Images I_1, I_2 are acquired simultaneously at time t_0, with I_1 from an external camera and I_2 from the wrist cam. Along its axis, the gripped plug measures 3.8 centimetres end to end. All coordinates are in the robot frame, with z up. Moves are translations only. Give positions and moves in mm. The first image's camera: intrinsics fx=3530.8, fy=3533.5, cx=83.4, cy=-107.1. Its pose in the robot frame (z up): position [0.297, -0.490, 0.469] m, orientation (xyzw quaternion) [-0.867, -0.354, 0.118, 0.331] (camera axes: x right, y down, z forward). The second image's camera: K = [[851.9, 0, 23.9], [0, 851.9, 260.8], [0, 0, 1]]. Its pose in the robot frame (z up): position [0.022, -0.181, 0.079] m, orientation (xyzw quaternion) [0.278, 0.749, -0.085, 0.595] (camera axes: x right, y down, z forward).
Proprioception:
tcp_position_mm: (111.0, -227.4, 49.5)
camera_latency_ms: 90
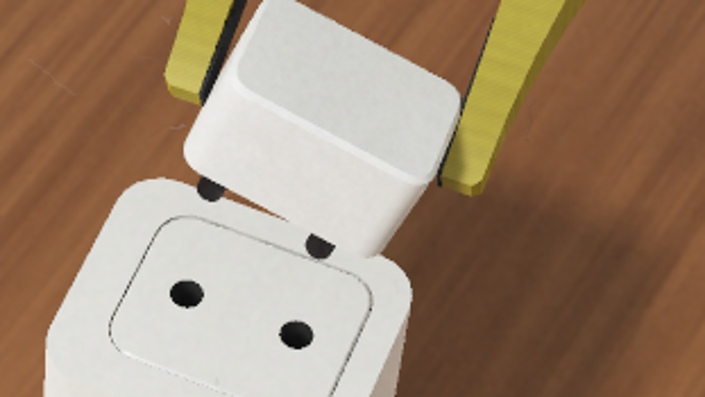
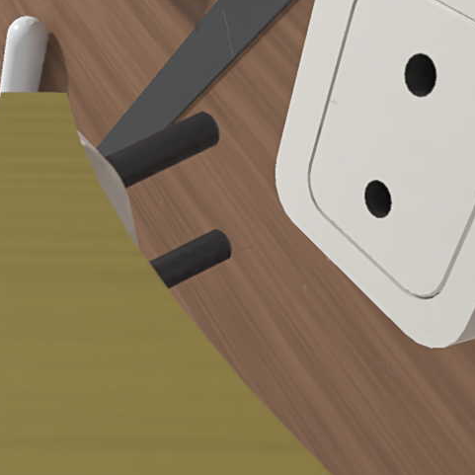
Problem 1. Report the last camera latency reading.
90 ms
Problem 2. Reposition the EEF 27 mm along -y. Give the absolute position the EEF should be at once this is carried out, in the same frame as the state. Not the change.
(111.0, -254.4, 49.5)
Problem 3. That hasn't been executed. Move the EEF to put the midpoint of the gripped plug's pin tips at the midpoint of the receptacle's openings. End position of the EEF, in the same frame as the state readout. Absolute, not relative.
(109.3, -228.0, 22.7)
